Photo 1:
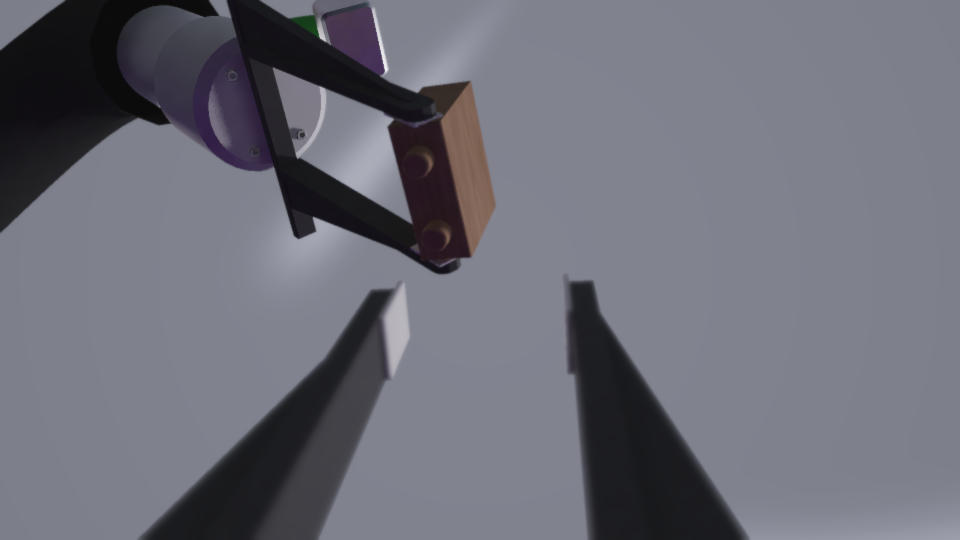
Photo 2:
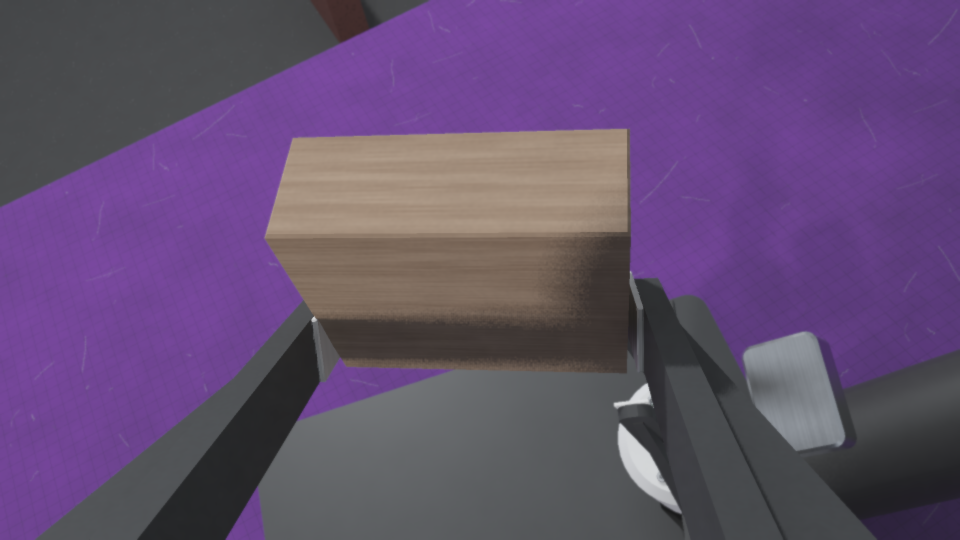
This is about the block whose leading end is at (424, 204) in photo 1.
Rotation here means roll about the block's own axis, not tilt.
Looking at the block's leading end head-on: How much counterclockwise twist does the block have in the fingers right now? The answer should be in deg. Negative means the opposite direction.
+4.4
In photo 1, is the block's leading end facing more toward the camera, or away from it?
Toward
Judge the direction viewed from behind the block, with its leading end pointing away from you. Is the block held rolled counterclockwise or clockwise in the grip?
Clockwise
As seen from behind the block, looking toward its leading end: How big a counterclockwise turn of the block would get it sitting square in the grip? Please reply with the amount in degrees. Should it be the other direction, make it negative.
+4.4
